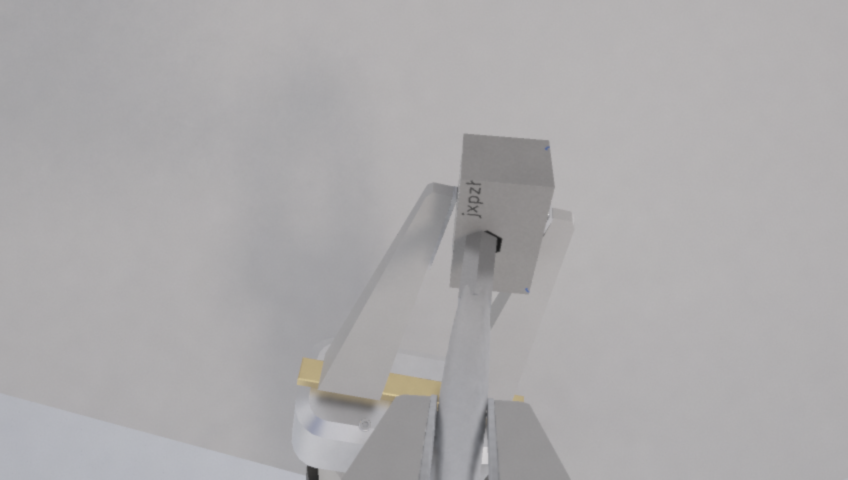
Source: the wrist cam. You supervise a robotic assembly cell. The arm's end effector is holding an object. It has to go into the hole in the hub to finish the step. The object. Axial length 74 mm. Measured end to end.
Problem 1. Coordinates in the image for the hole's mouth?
[485, 243]
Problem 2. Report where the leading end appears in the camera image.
[481, 242]
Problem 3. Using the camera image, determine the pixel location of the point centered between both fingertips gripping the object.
[462, 406]
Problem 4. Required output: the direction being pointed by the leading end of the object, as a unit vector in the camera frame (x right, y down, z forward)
[0.15, -0.71, 0.68]
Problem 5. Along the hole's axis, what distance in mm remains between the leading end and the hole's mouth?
0.5 mm
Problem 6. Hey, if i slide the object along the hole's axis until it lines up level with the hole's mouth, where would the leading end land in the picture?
[481, 240]
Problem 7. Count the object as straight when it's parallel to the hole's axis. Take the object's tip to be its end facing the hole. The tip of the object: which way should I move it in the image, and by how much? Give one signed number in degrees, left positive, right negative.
3.9°
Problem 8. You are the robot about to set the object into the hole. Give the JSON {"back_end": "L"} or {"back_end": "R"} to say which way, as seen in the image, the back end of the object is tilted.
{"back_end": "L"}
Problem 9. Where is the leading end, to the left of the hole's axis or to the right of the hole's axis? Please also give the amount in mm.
1.0 mm left
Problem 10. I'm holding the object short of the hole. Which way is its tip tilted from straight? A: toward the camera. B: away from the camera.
A
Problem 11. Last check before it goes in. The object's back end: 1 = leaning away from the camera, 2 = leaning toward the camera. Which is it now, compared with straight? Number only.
1
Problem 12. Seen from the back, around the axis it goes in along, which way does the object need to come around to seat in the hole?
Clockwise
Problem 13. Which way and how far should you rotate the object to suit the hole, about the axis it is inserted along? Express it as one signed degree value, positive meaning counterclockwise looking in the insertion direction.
-3.7°
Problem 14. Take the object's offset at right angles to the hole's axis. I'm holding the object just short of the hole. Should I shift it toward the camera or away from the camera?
I should shift it away from the camera.
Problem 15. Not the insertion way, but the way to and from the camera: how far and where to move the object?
1.0 mm farther from the camera
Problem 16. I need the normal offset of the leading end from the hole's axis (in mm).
1.4
